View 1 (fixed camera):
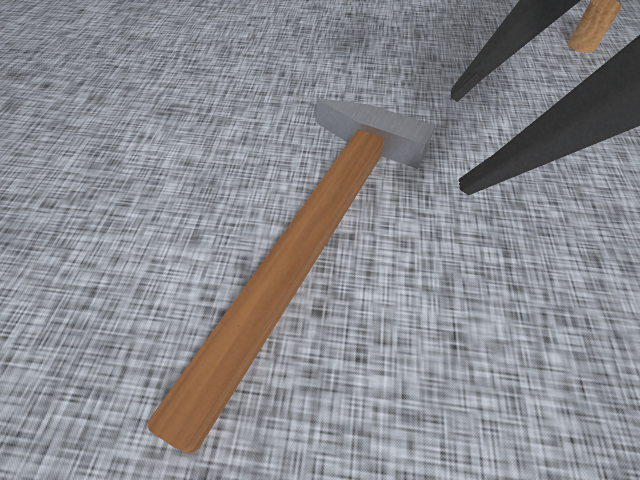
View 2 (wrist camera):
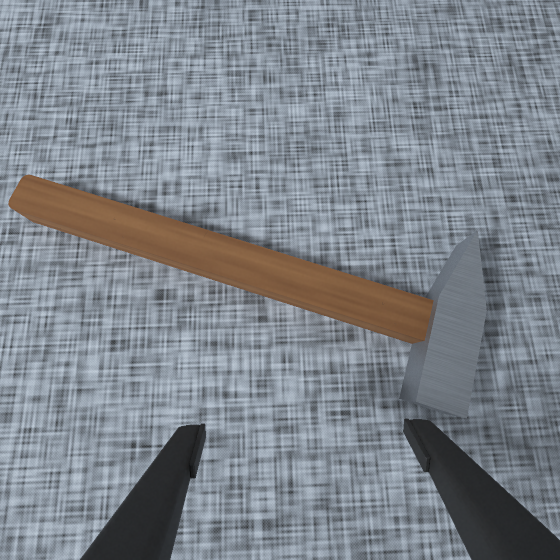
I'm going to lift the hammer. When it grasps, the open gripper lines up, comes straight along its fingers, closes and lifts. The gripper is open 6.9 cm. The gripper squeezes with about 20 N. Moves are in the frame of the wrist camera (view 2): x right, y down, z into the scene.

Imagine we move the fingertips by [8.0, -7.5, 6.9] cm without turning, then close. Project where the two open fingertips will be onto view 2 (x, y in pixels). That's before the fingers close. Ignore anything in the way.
[381, 236] and [509, 234]

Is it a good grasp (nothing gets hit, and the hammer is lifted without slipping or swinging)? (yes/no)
no
